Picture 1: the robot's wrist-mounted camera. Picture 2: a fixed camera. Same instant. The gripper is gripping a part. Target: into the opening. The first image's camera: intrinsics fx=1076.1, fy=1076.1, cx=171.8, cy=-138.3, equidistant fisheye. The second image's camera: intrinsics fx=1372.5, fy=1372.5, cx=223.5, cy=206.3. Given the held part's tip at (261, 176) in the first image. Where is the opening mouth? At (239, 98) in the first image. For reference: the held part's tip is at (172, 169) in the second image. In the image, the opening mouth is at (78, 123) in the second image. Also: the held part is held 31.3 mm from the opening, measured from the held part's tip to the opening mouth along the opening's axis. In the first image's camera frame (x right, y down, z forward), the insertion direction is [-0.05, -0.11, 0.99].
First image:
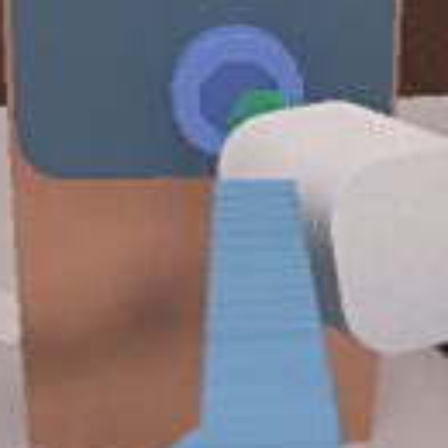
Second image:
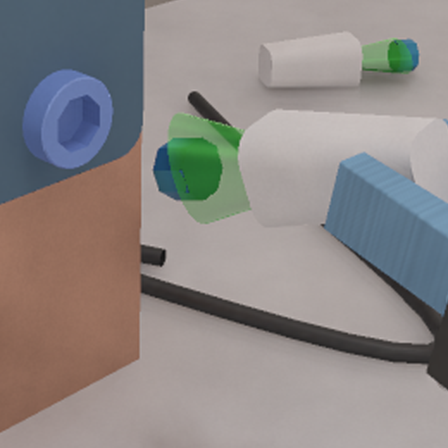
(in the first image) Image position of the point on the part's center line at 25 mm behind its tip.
(302, 195)

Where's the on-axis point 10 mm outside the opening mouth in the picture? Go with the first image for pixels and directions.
(245, 118)

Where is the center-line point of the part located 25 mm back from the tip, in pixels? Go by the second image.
(258, 168)

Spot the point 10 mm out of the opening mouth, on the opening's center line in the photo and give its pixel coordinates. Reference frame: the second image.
(107, 135)

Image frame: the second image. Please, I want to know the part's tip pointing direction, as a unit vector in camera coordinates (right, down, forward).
[-0.77, -0.01, 0.63]

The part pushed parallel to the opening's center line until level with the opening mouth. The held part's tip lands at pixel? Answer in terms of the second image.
(79, 130)

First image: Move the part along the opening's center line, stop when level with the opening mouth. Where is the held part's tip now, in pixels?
(238, 107)

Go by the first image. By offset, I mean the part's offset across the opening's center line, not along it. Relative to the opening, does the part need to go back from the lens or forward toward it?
Forward toward the lens, 1.6 mm.

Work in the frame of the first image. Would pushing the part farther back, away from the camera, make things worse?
Yes

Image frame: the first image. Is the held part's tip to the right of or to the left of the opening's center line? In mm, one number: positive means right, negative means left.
-0.5

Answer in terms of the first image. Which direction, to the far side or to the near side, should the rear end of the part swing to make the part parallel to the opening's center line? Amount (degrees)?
15° to the far side

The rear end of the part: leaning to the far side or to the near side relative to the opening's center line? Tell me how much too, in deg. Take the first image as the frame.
15° to the near side

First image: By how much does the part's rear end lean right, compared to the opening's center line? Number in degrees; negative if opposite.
10
